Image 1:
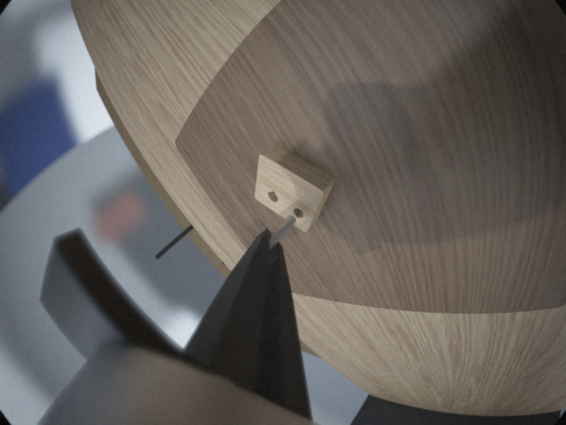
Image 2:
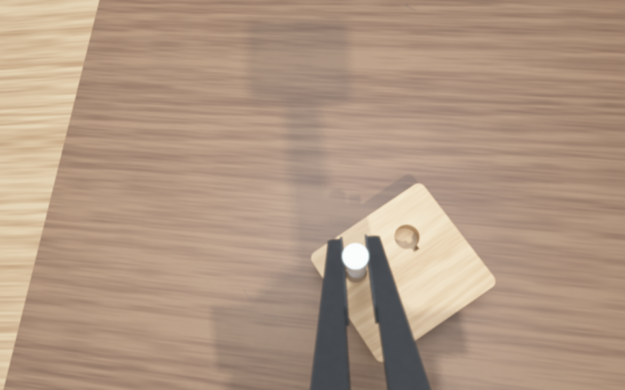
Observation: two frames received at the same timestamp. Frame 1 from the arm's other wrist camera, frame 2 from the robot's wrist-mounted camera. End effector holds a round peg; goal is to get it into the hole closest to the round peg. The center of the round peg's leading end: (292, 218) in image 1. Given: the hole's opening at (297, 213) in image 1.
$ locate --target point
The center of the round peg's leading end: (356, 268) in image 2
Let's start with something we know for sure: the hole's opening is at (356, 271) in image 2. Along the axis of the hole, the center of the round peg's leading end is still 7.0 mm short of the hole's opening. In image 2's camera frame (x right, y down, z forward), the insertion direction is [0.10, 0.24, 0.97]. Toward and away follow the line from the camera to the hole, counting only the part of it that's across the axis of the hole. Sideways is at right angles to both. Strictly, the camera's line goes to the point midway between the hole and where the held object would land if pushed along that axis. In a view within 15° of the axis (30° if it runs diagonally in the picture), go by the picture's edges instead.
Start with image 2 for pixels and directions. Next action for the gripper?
It's lined up and straight, so guide it straight in.
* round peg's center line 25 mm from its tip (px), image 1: (271, 241)
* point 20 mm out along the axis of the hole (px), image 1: (282, 230)
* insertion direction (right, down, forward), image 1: [0.57, -0.58, 0.58]
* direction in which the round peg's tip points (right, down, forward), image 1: [0.57, -0.58, 0.58]
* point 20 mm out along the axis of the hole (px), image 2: (355, 266)
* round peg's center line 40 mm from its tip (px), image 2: (355, 256)
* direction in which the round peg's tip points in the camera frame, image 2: [0.10, 0.24, 0.97]
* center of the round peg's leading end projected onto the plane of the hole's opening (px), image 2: (356, 269)
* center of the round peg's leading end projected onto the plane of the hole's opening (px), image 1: (297, 213)
